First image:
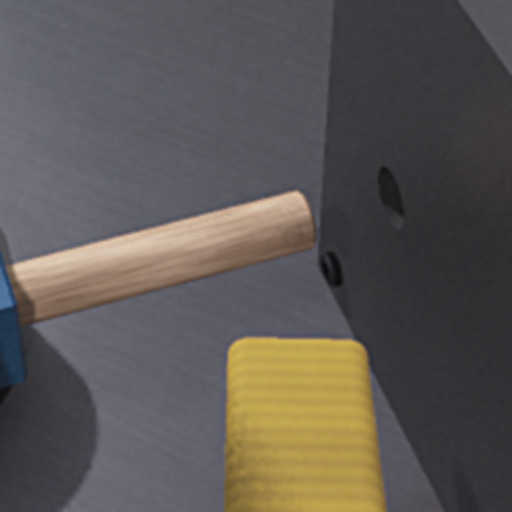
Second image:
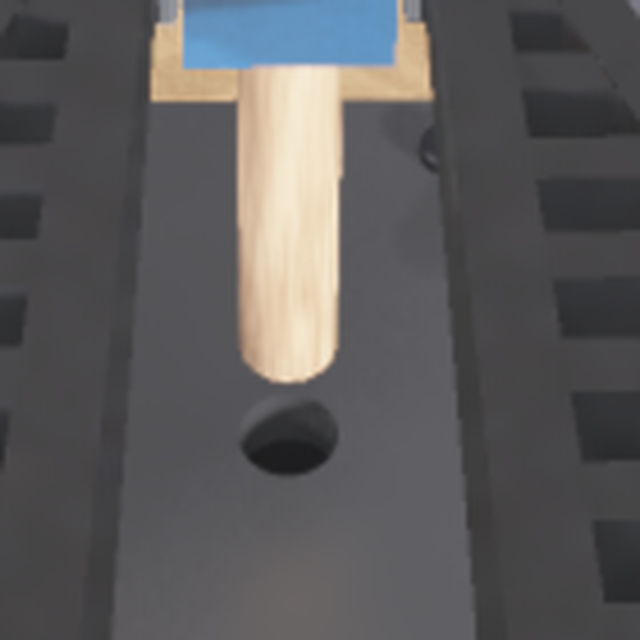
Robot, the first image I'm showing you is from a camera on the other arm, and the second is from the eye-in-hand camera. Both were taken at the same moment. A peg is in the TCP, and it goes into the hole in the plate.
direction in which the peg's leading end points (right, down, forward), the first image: [0.95, -0.23, 0.21]
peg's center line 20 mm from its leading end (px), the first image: (120, 268)
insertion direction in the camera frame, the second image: [-0.03, 0.75, 0.67]
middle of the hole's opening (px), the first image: (390, 197)
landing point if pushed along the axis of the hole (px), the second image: (288, 434)
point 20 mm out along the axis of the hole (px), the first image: (209, 245)
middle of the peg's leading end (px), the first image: (307, 219)
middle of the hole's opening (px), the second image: (288, 434)
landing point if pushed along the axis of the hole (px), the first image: (390, 197)
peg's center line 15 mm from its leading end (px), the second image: (288, 190)
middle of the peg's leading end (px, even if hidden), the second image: (288, 346)
